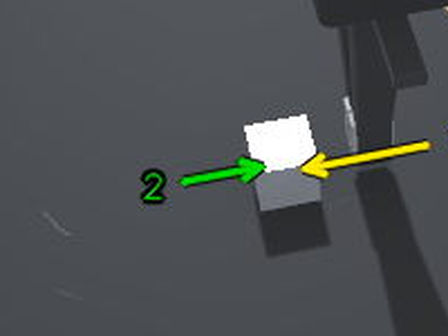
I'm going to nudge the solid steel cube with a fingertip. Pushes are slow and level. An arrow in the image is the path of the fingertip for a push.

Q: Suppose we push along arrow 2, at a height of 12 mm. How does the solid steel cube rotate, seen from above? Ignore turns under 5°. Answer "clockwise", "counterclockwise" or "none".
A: none
